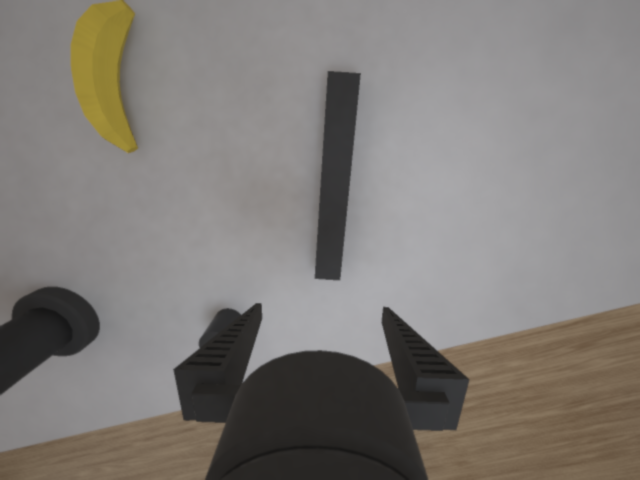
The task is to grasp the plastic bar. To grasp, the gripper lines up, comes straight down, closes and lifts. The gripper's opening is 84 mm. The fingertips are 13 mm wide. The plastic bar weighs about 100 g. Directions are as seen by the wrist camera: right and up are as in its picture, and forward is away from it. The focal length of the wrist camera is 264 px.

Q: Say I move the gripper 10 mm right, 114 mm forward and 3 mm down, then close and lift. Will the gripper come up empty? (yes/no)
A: yes

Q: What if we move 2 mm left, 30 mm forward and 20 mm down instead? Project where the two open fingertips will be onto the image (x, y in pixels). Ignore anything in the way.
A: (268, 325) and (371, 329)

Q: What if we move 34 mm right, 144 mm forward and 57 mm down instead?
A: (314, 325) and (382, 327)

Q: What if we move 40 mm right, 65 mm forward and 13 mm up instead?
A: (319, 278) and (407, 281)

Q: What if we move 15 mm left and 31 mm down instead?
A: (241, 354) and (361, 358)

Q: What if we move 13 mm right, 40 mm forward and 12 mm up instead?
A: (287, 283) and (386, 286)

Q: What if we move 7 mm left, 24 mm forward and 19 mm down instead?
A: (260, 326) and (366, 330)

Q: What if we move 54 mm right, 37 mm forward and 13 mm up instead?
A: (335, 283) and (435, 286)
